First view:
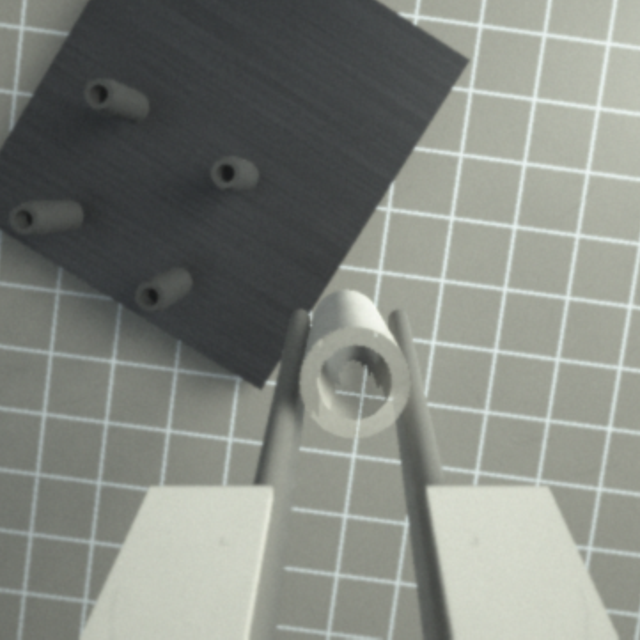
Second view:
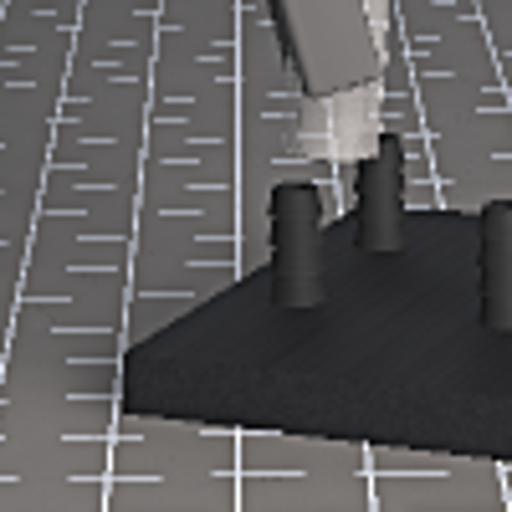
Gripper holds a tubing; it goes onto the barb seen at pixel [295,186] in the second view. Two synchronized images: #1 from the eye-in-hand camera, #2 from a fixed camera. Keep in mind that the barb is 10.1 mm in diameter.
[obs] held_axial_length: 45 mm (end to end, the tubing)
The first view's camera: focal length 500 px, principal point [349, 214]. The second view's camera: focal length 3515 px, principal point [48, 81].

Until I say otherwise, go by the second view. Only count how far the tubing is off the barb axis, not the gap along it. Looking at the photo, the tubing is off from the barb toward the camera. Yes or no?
Yes

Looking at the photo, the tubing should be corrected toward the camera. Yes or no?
No

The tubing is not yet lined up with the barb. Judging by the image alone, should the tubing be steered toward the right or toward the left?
Toward the left

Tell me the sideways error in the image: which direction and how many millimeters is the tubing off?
Right, 6.1 mm
